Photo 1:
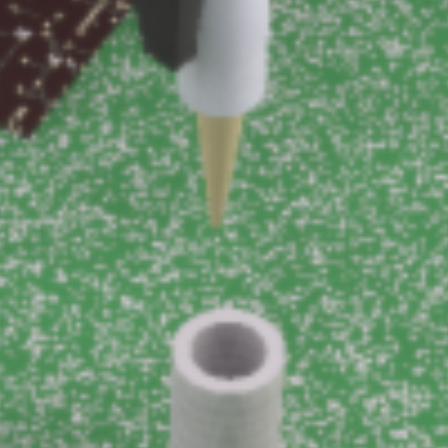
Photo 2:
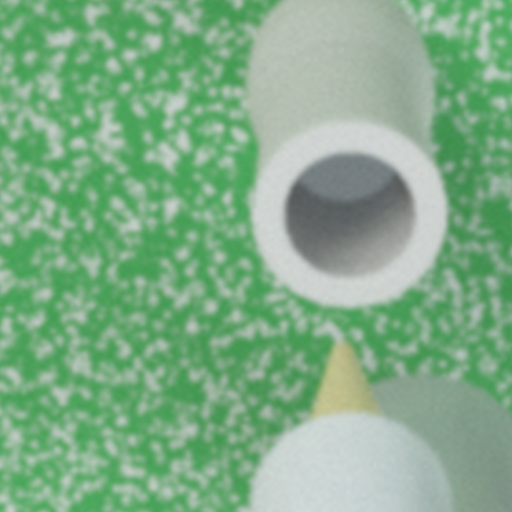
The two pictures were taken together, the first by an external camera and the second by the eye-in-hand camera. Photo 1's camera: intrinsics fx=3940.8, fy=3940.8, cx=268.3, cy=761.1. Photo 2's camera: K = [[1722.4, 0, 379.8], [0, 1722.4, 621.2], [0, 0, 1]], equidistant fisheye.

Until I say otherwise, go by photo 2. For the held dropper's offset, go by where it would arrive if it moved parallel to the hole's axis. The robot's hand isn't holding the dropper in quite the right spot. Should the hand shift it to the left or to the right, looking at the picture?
It should shift it to the right.
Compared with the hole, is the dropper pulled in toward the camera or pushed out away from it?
Pushed out
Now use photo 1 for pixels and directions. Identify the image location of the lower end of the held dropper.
[215, 223]
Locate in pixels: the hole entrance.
[228, 350]
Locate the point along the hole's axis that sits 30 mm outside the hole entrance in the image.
[233, 227]
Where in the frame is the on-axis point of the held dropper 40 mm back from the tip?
[222, 45]
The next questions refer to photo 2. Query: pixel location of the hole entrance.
[349, 215]
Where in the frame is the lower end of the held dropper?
[342, 352]
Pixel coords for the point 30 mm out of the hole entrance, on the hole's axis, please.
[357, 311]
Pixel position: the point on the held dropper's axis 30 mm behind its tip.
[350, 497]
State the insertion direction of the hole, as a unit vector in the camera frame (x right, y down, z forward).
[-0.04, -0.49, 0.87]
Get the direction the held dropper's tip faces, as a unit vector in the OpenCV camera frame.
[-0.04, -0.49, 0.87]
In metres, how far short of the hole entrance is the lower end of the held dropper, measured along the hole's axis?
0.027 m
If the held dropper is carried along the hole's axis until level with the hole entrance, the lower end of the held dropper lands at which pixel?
[338, 261]
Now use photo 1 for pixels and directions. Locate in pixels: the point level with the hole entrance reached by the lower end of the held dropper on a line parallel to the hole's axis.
[211, 332]
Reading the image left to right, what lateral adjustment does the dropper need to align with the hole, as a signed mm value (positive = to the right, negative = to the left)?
+3 mm
